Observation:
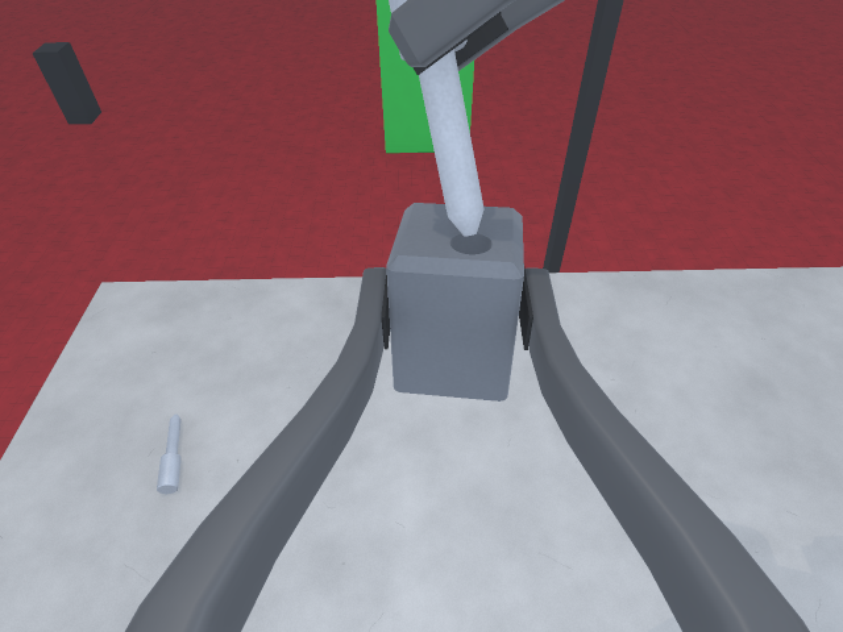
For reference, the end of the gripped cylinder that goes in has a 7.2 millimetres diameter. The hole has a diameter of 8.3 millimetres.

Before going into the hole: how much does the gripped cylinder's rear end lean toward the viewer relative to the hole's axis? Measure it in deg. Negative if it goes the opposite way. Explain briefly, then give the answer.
If it were straight, the gripped cylinder would be seen about 61° from end-on
It's seen about 83° from end-on
Its rear end leans 83 - 61 = 22° away from the viewer, so its tip points toward the viewer
Answer: -22

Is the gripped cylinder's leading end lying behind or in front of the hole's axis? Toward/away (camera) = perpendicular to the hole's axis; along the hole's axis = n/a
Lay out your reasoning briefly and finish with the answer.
Tip at (470, 234), hole at (471, 243)
Gap along the axis ≈ 0.7 mm
Pushed straight in, it lands at (470, 238)
Its miss has a component of 5.3 px away from the viewer
Scale that way ≈ 2.57 px/mm
Offset = 5.3 / 2.57 = 2.1 mm
Answer: Behind

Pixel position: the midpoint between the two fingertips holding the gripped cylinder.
(413, 56)

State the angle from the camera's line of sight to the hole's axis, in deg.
60
